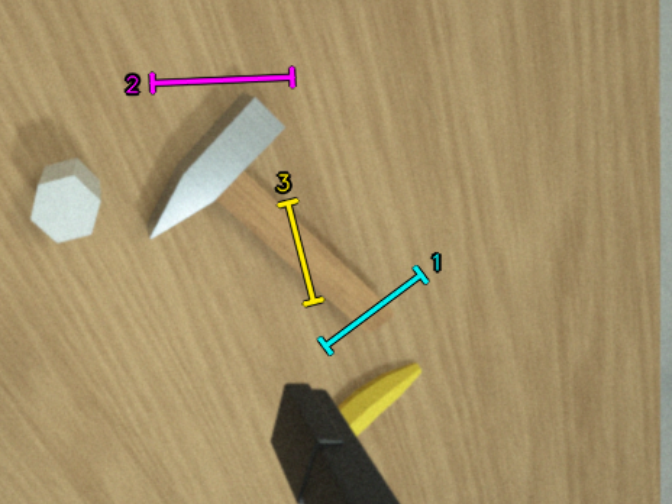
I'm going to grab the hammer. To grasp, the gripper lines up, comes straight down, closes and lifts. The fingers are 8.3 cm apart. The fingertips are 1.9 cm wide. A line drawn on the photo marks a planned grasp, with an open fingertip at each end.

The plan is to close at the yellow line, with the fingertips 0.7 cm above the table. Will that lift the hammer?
No.
